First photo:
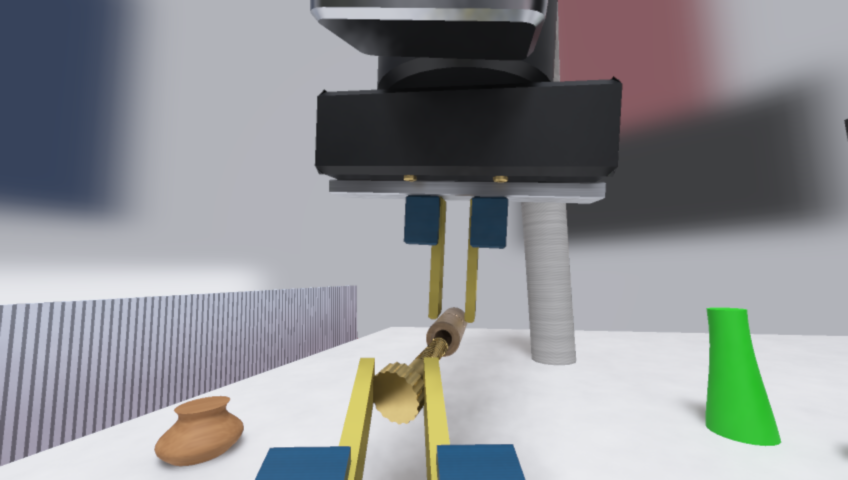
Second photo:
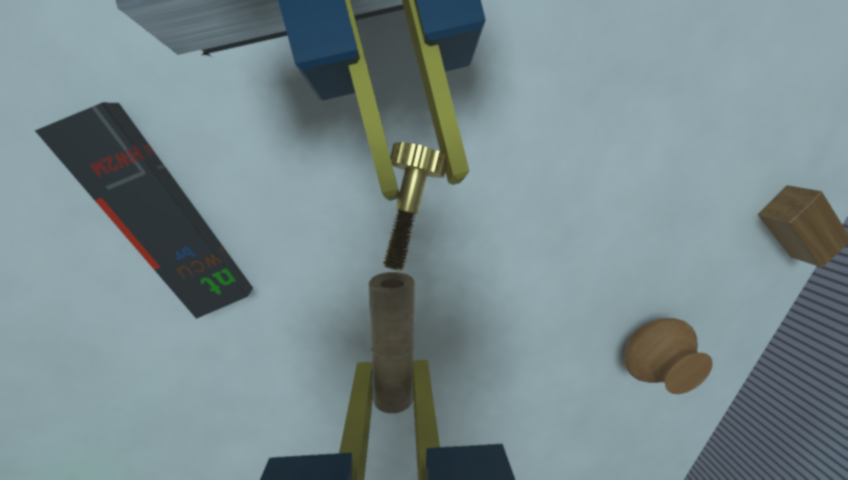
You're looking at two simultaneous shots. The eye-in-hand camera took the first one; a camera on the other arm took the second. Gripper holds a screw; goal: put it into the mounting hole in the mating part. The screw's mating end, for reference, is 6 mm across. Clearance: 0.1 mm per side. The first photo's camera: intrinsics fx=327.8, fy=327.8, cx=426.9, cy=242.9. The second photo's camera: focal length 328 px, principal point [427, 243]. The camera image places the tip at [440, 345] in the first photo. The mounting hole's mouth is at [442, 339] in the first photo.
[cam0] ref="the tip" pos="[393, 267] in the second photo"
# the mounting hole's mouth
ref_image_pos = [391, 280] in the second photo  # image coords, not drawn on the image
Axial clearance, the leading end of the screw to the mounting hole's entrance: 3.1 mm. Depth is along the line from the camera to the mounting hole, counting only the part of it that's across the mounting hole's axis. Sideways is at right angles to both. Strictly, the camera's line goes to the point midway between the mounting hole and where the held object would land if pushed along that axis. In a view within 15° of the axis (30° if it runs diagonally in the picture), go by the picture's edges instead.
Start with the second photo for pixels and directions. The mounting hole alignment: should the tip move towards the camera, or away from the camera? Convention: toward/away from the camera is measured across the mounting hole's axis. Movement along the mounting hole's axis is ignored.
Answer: towards
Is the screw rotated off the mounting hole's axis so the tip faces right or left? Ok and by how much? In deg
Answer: 14 degrees left
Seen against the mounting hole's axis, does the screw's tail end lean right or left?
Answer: right
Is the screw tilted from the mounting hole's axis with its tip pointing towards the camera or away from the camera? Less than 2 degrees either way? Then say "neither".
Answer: towards
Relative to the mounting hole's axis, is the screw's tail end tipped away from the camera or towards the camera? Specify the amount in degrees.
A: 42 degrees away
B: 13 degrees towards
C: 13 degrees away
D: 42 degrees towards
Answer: C
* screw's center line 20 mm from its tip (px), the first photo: [412, 376]
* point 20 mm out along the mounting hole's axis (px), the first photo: [432, 355]
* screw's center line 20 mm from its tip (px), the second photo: [411, 191]
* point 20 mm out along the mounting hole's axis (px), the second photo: [390, 204]
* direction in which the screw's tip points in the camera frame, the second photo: [-0.24, 0.97, 0.08]
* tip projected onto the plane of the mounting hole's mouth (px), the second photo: [393, 278]
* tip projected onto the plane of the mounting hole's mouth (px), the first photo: [441, 343]
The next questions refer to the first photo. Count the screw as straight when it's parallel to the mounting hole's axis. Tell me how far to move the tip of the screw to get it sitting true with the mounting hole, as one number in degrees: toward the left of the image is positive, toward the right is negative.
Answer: 6°
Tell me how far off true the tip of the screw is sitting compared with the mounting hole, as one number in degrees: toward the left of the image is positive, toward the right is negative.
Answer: -6°
